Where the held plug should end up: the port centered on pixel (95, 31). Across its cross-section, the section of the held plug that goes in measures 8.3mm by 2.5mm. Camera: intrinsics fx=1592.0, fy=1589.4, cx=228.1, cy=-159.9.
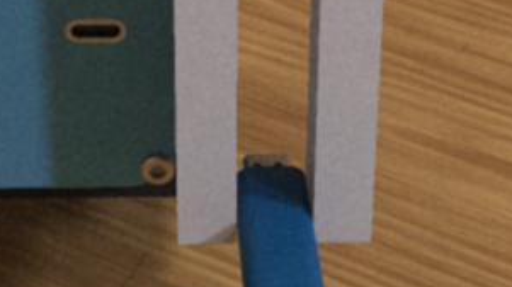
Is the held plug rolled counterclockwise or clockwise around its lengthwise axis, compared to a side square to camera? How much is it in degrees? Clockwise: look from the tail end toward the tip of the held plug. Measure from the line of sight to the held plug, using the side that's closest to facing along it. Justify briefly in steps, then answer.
Across its tip, its midline runs from [242, 160] to [289, 158]
Square to the camera, that would run from [242, 162] to [289, 156]
So it's rolled about 7° clockwise
Answer: clockwise, 7°
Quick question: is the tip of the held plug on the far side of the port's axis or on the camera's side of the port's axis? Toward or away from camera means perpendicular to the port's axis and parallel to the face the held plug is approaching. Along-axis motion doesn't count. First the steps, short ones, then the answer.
Tip at [266, 159], port at [95, 31]
Gap along the axis ≈ 2.8 mm
Pushed straight in, it lands at [265, 149]
Its miss has a component of 118.3 px away from the camera
Scale that way ≈ 4.83 px/mm
Offset = 118.3 / 4.83 = 24.5 mm
Answer: far side
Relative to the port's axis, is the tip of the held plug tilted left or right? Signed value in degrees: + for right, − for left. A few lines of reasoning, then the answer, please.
Tip at [266, 159]
30 mm back along its center line: [281, 270]
If it were straight, that would be at [274, 274]
The difference has a component of 6.4 px right
At about 6.32 px/mm, that's 6.4 / 6.32 = 1.0 mm
Its tail end leans asin(1.0 / 30) = 2° that way, so its tip points left
Answer: -2
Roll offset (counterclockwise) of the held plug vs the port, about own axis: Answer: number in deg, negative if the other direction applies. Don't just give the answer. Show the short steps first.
Across its tip, its midline runs from [242, 160] to [289, 158]
Matched to the port, that would run from [242, 159] to [289, 158]
So it's rolled about 0°
Answer: 0
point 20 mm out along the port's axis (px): [89, 98]
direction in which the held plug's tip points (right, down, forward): [-0.06, -0.40, 0.91]
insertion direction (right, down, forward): [-0.02, -0.43, 0.90]
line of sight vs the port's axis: 32°
